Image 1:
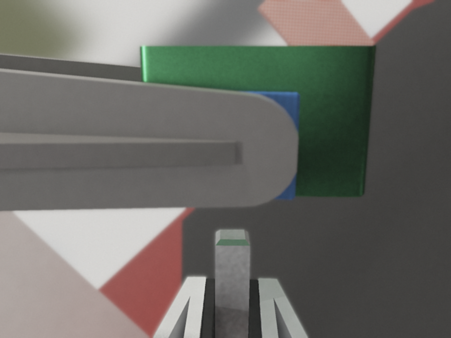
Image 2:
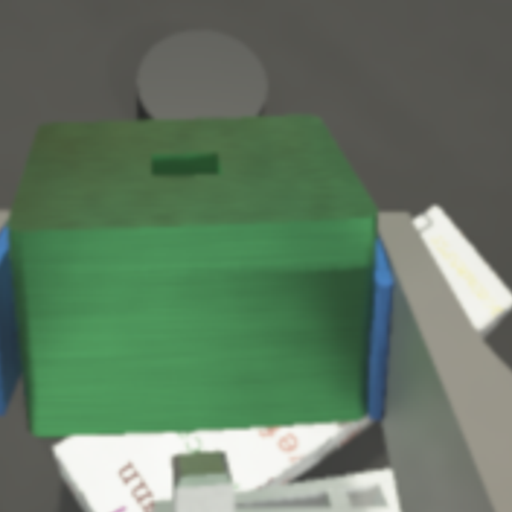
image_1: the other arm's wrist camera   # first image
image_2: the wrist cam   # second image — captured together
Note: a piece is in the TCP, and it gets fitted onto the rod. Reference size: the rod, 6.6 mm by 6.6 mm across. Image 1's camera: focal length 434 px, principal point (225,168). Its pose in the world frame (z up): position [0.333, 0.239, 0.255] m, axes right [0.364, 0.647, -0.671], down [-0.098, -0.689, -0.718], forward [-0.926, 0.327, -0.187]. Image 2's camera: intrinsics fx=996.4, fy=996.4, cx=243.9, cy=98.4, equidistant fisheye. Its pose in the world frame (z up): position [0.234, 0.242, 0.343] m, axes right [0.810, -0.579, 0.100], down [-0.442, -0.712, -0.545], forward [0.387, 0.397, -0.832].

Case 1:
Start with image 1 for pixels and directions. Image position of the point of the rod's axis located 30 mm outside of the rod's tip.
(234,76)
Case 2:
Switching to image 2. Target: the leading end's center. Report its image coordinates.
(190,350)
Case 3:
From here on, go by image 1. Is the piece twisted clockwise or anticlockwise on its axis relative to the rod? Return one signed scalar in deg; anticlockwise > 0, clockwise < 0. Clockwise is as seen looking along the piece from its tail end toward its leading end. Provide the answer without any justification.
-3
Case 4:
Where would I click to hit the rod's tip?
(232,234)
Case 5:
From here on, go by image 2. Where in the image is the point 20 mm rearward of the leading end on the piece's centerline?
(186,182)
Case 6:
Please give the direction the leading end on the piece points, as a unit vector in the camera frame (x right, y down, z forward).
[0.00, 0.97, 0.26]
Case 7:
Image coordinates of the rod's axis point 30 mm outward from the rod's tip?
(196,220)
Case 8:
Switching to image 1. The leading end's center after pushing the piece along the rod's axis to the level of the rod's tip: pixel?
(251,233)
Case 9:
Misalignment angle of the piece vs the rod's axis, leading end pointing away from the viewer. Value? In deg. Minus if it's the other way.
0
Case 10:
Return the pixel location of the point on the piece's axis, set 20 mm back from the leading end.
(254,59)
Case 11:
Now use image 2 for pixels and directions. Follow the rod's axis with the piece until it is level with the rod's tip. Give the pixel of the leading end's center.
(193,445)
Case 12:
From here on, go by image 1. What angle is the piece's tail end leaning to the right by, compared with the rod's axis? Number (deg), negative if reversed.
0
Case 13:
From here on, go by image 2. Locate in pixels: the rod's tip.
(201,463)
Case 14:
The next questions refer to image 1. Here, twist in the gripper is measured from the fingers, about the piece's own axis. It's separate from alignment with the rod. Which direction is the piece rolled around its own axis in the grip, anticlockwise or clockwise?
anticlockwise
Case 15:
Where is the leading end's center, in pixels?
(252,169)
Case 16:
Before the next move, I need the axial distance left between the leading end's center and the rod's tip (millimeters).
13.0 mm
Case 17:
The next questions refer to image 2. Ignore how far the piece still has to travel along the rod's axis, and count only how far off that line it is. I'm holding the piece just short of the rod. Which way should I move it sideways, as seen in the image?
Right.
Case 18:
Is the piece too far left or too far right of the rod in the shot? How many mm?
Left, 0.9 mm
